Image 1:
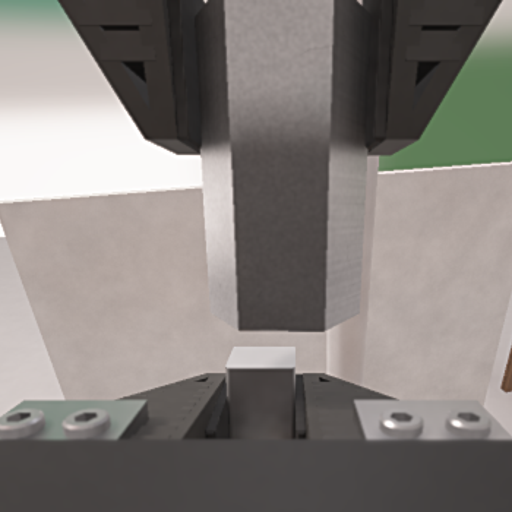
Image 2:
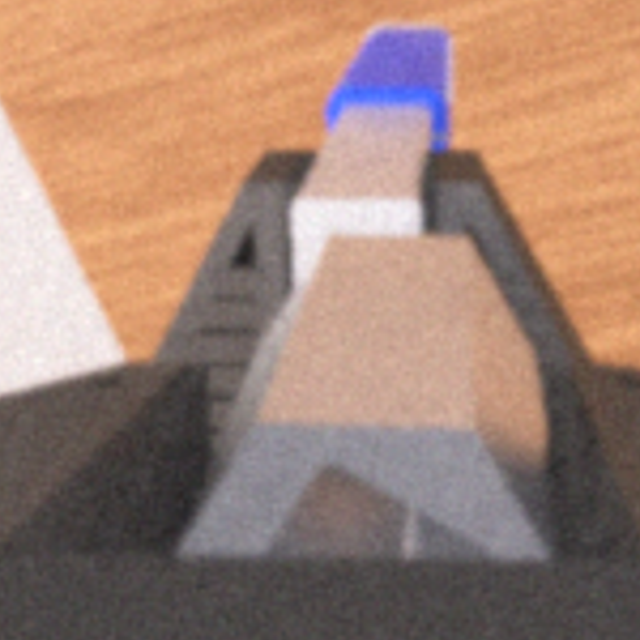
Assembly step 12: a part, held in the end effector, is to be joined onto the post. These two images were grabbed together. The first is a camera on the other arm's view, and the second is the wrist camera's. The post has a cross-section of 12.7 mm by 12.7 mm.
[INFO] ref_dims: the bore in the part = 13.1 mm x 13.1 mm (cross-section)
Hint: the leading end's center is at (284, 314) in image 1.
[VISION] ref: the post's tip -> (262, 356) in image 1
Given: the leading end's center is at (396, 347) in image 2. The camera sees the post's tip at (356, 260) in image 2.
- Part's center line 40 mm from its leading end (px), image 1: (283, 43)
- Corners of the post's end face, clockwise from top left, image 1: (233, 346), (295, 346), (295, 367), (224, 367)
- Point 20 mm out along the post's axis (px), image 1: (260, 250)
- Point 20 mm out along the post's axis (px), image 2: (338, 327)
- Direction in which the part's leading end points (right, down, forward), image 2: [0.03, -0.31, 0.95]
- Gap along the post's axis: 9.6 mm
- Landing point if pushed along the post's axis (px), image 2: (401, 314)
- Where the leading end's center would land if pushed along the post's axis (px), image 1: (285, 366)

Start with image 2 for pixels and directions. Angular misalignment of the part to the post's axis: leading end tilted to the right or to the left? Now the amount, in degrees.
0°

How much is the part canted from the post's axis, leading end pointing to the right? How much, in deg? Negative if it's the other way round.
0

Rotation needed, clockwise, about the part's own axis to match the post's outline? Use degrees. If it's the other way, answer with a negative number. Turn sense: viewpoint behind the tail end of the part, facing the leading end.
-31

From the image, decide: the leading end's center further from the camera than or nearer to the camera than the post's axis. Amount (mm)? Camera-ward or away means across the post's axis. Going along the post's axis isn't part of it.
Further, 4.7 mm

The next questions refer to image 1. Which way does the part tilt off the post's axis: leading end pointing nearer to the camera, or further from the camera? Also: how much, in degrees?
0°
